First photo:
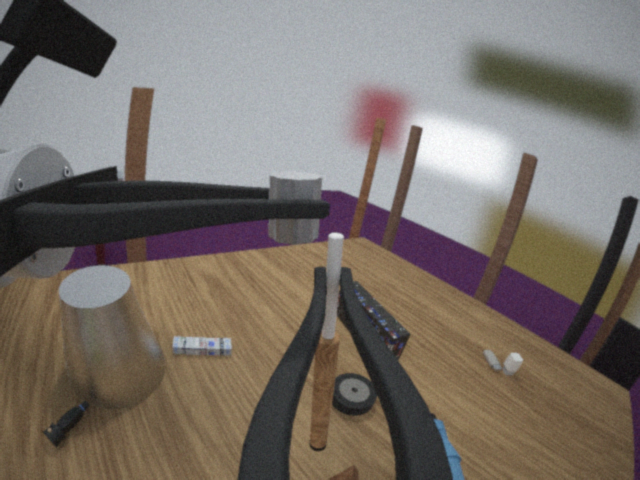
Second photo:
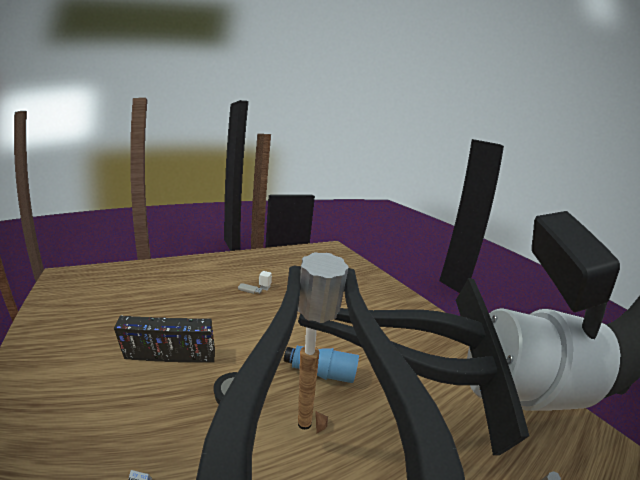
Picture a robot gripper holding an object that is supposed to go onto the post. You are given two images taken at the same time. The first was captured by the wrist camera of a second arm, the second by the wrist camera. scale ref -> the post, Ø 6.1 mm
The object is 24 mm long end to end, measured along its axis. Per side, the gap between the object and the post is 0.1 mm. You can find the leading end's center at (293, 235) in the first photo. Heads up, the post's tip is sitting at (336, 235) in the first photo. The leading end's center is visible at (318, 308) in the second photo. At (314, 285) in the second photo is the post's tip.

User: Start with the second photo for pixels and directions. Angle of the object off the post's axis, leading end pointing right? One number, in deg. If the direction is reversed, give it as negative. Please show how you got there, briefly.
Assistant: Leading end at (318, 308)
20 mm back along its center line: (323, 271)
If it were straight, that would be at (321, 272)
The difference has a component of 2.0 px right
At about 2.44 px/mm, that's 2.0 / 2.44 = 0.8 mm
Its back end leans asin(0.8 / 20) = 2° that way, so its leading end points left
Answer: -2
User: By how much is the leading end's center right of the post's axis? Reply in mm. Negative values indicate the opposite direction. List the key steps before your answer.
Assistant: Leading end at (318, 308), post at (314, 285)
Gap along the axis ≈ 0.5 mm
Pushed straight on, it lands at (318, 309)
Its miss has a component of 5.7 px right
Scale that way ≈ 2.11 px/mm
Offset = 5.7 / 2.11 = 2.7 mm
Answer: 2.7
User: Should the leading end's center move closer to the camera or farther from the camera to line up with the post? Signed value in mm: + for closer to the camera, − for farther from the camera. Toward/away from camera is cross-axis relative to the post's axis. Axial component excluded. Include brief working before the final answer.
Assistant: The second photo: leading end at (318, 308), post at (314, 285)
The first photo: leading end at (293, 235), post at (336, 235)
Let g be the gap along the axis, d the offset away from the second photo's camera, and s the offset to the right in the second photo
s ≈ 2.7 mm
In the second photo it looks -10.2 mm out along the axis: 0.8 g + 0.6 d - 0.01 s = -10.2
In the first photo it looks -16.6 mm across the axis (right is positive): 0.98 d + 0.21 s = -16.6
Solving: g = 0.4 mm, d = -17.5 mm
Answer: -17.5
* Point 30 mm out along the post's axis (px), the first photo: (341, 160)
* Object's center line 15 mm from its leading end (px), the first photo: (294, 198)
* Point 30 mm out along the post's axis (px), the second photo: (318, 231)
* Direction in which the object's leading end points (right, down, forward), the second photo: [-0.11, 0.88, 0.46]
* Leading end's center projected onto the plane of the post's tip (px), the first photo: (293, 236)
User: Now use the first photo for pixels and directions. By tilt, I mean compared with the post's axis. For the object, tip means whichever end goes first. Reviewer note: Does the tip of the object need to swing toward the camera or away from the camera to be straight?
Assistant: The tip needs to swing 2° toward the camera.
